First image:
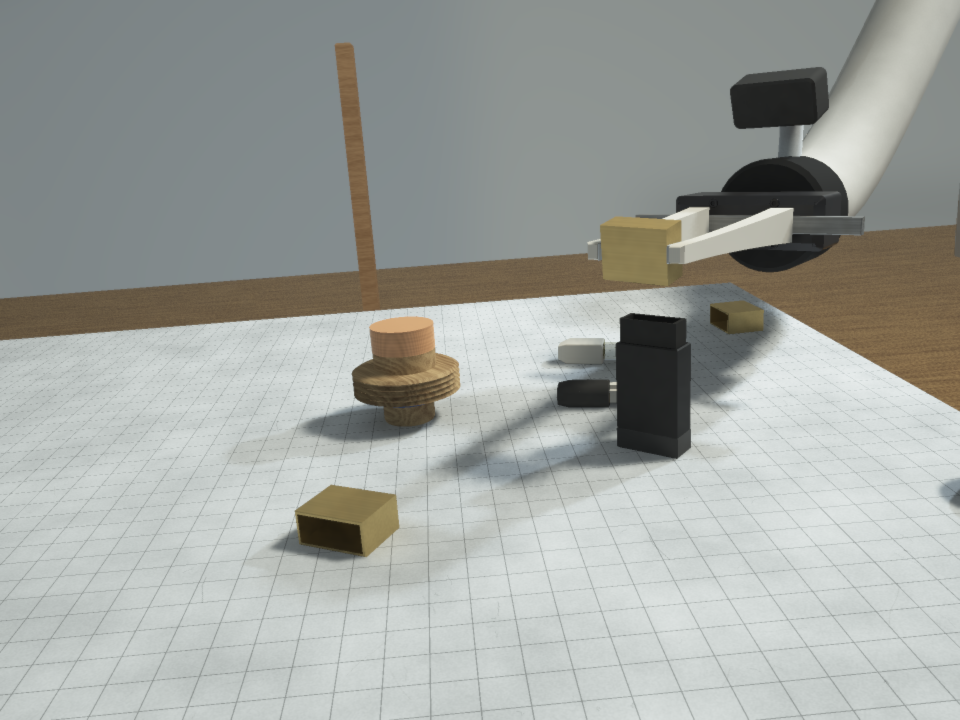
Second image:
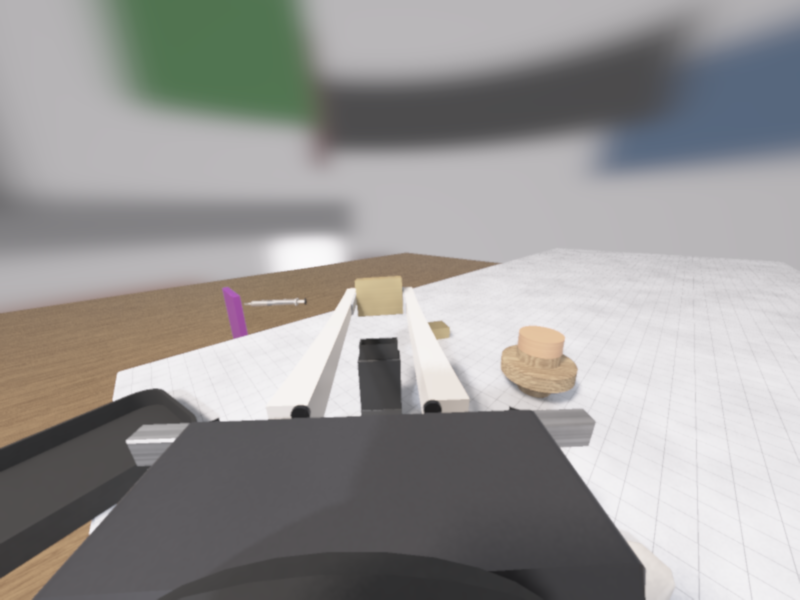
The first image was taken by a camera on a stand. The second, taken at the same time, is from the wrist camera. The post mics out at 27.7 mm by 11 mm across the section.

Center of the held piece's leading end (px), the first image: [642, 277]
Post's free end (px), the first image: [652, 318]
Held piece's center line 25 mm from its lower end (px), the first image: [640, 223]
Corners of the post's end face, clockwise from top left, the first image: [619, 318], [630, 312], [686, 318], [675, 324]
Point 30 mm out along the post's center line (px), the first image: [652, 252]
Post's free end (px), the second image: [378, 341]
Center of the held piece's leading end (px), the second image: [381, 313]
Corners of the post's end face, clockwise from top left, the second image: [360, 338], [397, 337], [398, 343], [358, 345]
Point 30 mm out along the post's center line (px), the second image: [376, 301]
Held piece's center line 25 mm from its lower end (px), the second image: [378, 278]
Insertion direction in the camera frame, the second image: [0.02, 0.96, 0.29]
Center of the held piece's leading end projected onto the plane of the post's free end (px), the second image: [382, 338]
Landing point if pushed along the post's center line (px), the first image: [642, 320]
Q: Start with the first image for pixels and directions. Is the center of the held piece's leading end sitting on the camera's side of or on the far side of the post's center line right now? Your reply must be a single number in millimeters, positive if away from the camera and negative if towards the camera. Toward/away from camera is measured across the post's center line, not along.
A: -3.1
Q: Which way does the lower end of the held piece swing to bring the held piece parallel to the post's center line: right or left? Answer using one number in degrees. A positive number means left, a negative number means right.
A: 2
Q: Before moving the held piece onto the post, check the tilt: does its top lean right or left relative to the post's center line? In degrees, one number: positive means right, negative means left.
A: -2
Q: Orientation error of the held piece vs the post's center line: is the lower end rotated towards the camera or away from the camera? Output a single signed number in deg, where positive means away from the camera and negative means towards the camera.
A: 7
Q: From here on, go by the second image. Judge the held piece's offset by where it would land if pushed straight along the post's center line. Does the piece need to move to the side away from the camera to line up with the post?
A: No
